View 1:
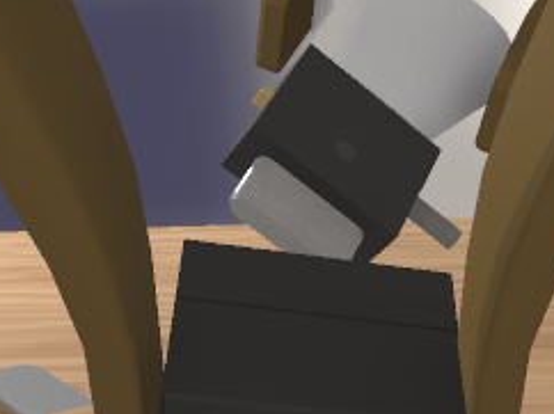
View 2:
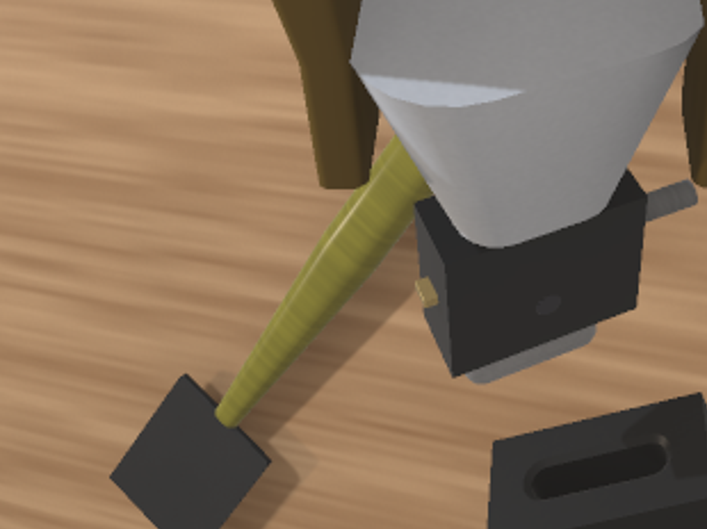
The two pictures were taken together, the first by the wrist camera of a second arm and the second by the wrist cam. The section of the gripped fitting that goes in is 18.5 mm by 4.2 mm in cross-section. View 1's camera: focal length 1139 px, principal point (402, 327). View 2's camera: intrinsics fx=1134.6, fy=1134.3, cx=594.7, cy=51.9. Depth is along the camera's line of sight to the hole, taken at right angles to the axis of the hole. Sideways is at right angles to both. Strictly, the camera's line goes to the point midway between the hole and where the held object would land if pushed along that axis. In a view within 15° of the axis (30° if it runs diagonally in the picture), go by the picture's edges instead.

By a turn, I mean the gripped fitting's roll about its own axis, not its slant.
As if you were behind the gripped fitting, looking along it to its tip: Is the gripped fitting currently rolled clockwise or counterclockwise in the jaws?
counterclockwise

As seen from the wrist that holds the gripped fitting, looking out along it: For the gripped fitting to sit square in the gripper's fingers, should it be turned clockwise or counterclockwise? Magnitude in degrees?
24° clockwise

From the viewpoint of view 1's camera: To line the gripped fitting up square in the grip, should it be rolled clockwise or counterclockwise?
counterclockwise

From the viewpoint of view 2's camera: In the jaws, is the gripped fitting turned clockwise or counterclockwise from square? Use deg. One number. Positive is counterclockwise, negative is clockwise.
24

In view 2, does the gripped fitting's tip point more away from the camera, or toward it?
away
